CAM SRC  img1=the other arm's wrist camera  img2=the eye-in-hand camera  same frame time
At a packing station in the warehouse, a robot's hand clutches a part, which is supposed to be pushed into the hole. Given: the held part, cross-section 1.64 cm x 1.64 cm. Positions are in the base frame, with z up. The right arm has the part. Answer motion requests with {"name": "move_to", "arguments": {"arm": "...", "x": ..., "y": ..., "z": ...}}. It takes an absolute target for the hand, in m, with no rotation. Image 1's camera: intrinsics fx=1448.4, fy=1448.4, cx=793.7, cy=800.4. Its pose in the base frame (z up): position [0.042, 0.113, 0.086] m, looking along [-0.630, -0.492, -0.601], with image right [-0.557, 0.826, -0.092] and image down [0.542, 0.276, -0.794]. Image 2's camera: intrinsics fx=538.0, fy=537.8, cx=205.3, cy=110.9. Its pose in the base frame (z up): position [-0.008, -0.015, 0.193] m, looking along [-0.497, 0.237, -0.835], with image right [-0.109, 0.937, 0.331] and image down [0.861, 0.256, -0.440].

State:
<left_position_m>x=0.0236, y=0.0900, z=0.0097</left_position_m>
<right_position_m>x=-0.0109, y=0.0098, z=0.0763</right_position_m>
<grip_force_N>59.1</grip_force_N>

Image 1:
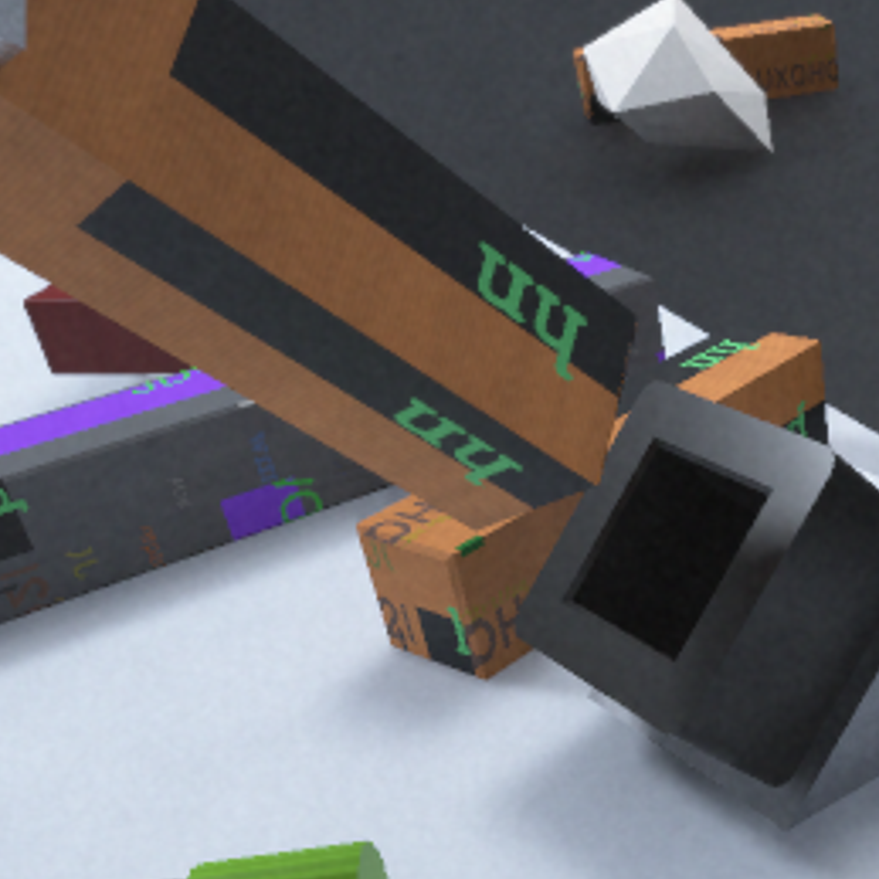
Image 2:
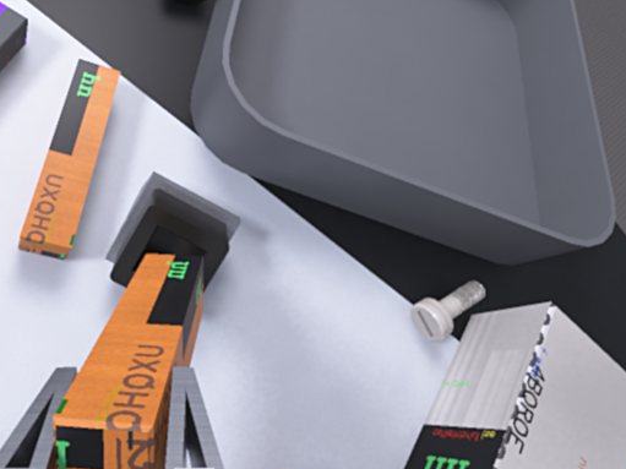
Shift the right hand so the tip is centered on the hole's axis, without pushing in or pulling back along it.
{"name": "move_to", "arguments": {"arm": "right", "x": -0.0086, "y": 0.0079, "z": 0.0738}}
